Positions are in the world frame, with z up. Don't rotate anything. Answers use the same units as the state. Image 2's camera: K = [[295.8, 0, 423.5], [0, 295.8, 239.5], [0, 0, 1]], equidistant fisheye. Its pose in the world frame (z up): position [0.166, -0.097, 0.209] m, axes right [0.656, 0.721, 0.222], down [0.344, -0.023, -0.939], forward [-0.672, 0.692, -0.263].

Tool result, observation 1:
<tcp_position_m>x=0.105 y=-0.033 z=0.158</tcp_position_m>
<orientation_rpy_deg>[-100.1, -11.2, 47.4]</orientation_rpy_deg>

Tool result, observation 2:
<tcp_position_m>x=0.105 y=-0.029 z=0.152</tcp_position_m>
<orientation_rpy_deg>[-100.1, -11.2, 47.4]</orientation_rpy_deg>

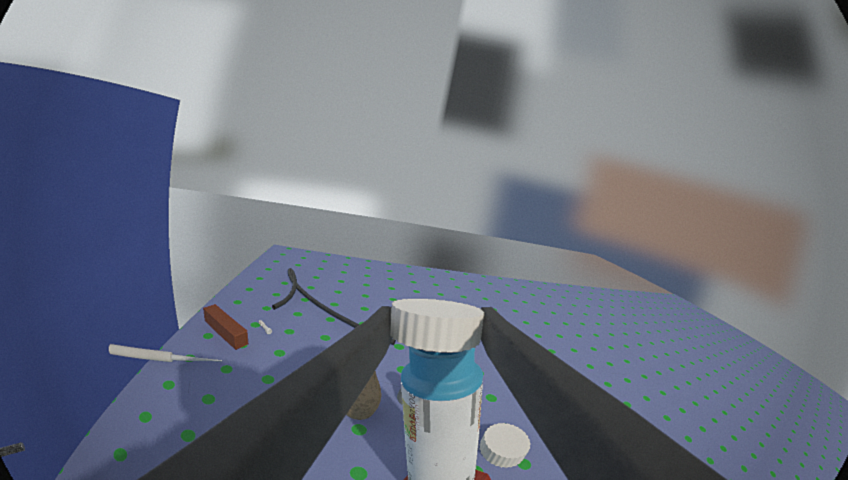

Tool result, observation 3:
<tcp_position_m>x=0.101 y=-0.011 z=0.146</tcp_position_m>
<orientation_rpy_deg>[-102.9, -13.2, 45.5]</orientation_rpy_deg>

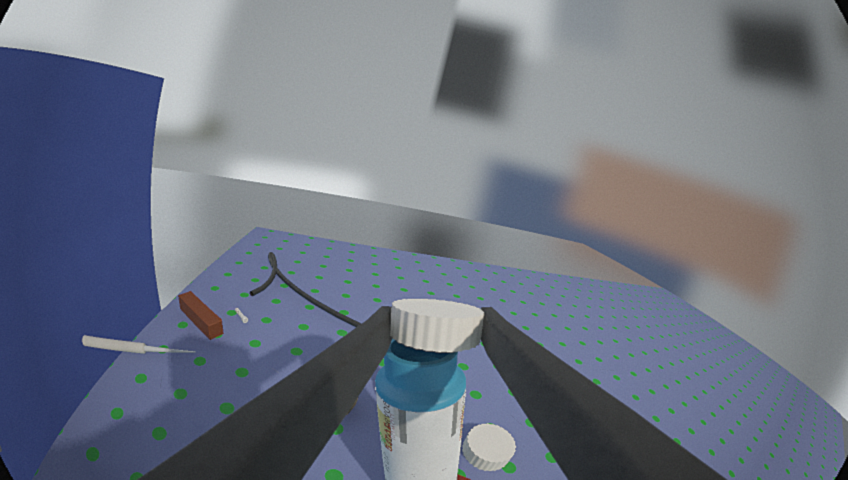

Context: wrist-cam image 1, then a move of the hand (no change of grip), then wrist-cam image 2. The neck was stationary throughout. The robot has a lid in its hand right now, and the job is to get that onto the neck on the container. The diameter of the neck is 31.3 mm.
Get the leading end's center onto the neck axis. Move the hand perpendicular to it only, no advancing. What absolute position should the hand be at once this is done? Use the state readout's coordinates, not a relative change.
x=0.095 y=-0.013 z=0.144
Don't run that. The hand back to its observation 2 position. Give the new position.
x=0.105 y=-0.029 z=0.152
